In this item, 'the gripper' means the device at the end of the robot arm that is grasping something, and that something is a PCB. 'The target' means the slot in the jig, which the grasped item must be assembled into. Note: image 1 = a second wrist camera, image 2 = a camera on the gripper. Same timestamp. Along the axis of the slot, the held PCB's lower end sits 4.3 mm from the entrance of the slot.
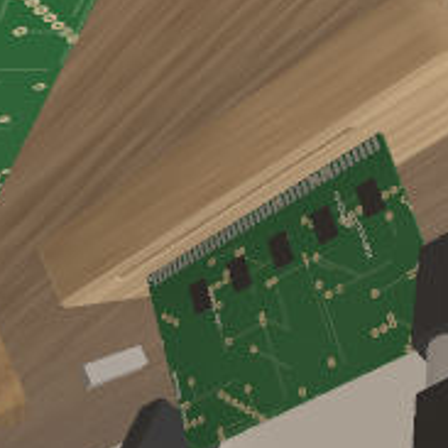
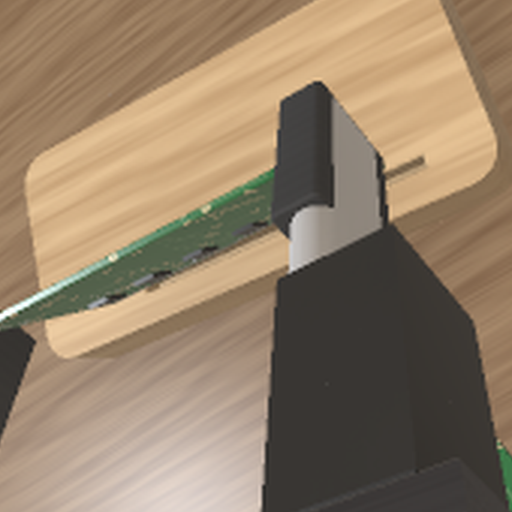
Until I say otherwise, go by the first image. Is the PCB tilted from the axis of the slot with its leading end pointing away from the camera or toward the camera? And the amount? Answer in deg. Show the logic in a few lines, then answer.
If it were straight, the PCB would be seen about 74° from end-on
It's seen about 64° from end-on
Its rear end leans 74 - 64 = 10° toward the camera, so its leading end points away from the camera
=> Away, 10 degrees

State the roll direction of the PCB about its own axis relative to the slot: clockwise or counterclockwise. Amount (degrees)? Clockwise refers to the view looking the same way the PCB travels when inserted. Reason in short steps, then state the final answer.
Across its leading end, its midline runs from (152, 273) to (375, 136)
Matched to the slot, that would run from (147, 273) to (378, 138)
So it's rolled about 2° counterclockwise
=> Counterclockwise, 2 degrees

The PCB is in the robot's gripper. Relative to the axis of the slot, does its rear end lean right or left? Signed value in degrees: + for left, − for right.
8

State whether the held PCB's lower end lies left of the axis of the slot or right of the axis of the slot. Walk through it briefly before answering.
Leading end at (255, 210), slot at (227, 209)
Gap along the axis ≈ 4.3 mm
Pushed straight in, it lands at (248, 195)
Its miss has a component of 25.0 px right
Scale that way ≈ 3.92 px/mm
Offset = 25.0 / 3.92 = 6.4 mm
=> Right

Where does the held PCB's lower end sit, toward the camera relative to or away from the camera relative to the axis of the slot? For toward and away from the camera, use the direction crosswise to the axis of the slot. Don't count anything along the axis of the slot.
Toward

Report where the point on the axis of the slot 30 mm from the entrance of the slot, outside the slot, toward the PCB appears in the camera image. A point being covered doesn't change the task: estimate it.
(276, 311)

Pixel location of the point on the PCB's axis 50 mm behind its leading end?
(311, 392)

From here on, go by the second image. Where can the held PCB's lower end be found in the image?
(241, 236)

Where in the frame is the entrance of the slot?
(275, 228)

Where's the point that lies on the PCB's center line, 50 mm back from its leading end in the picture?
(124, 253)

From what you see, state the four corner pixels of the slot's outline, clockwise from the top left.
(146, 281), (419, 156), (424, 167), (148, 292)

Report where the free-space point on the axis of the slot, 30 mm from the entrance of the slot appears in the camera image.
(205, 209)

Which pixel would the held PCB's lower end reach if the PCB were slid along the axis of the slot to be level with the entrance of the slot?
(250, 238)

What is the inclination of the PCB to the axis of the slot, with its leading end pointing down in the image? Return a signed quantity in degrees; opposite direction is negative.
-9

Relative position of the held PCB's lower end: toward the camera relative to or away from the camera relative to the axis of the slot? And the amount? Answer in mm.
Away, 6.1 mm
